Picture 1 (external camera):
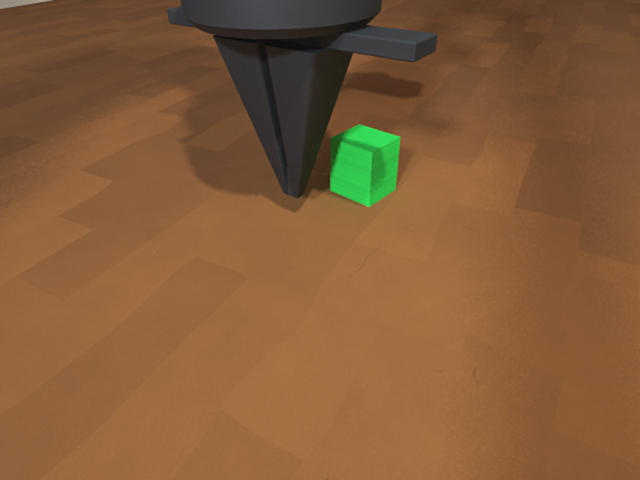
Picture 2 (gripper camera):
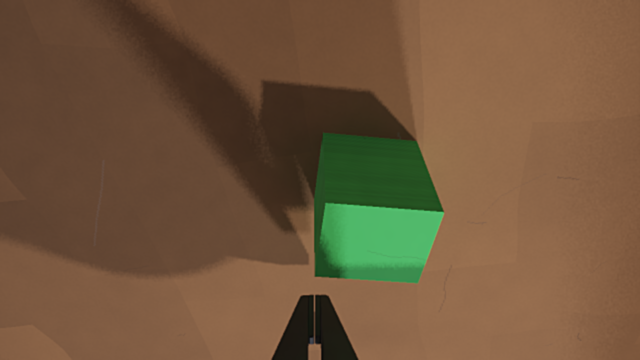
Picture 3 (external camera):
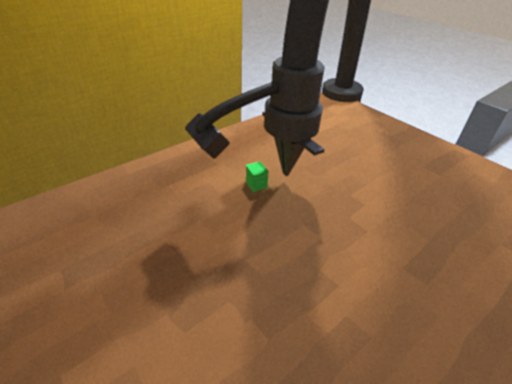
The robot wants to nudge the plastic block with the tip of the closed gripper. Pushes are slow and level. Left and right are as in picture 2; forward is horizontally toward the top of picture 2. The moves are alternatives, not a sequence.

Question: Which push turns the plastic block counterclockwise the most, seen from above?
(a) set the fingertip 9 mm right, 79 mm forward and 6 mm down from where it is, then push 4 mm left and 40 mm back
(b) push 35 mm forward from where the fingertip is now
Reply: (a)

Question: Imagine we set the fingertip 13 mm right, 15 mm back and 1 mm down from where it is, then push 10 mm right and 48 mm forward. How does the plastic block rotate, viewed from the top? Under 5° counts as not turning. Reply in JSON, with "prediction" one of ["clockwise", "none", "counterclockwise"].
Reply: {"prediction": "counterclockwise"}

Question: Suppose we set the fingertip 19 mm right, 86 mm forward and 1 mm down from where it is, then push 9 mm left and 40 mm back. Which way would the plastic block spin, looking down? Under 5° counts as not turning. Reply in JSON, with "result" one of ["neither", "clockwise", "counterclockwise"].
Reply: {"result": "counterclockwise"}

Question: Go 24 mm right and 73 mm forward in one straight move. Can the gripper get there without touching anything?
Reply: No.

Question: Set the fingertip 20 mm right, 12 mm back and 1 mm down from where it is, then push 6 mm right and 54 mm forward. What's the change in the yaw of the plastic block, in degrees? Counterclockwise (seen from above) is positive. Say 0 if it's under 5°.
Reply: 32
